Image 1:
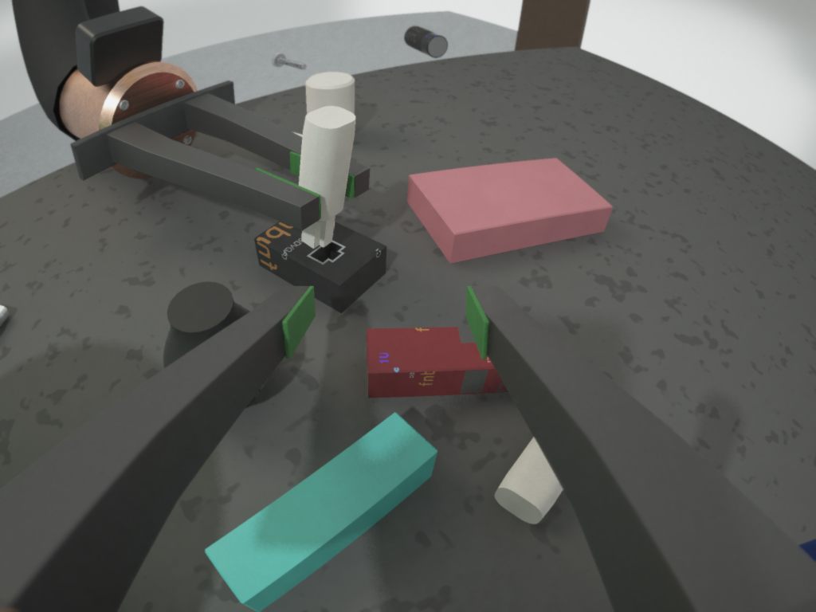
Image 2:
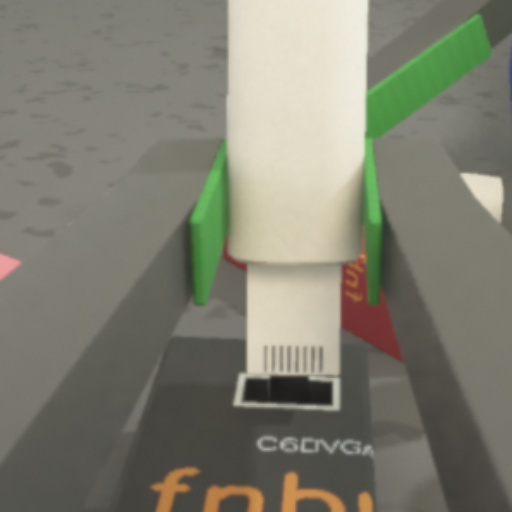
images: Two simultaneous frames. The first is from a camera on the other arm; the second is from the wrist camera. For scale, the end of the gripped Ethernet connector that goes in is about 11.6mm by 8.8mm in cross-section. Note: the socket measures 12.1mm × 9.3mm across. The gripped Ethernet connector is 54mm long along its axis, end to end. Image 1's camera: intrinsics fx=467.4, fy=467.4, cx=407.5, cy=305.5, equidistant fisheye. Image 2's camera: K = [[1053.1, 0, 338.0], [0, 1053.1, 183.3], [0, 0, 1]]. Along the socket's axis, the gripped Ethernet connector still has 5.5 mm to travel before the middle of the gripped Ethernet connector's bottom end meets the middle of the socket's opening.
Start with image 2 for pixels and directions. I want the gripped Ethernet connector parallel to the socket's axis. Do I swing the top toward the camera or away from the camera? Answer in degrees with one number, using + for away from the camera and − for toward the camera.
-9
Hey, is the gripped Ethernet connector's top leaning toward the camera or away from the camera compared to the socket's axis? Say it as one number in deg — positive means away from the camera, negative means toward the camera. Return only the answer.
9
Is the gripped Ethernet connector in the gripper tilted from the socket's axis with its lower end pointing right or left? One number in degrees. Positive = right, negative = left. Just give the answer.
1
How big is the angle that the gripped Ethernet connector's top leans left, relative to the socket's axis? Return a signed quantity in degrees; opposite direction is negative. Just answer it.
1
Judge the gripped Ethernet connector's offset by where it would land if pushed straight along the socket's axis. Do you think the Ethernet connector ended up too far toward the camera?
Yes
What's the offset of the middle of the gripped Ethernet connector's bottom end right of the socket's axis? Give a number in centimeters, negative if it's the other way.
0.1
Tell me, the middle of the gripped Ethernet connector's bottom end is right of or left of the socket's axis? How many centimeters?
Right, 0.1 cm
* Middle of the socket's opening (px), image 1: (326,251)
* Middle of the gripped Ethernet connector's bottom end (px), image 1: (317,238)
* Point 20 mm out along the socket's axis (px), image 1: (323,210)
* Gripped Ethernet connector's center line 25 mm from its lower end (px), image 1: (322,187)
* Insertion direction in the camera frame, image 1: [-0.06, 0.70, 0.72]
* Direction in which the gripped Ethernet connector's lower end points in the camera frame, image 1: [-0.20, 0.64, 0.74]
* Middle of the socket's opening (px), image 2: (288,391)
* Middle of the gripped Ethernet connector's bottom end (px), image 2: (293,367)
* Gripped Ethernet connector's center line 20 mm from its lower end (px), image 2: (295,215)
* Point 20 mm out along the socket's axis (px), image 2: (293,252)
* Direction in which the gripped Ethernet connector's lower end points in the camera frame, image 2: [-0.02, 0.99, 0.15]
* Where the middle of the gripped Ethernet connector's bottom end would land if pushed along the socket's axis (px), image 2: (292,405)
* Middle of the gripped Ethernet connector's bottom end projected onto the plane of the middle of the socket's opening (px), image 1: (318,248)
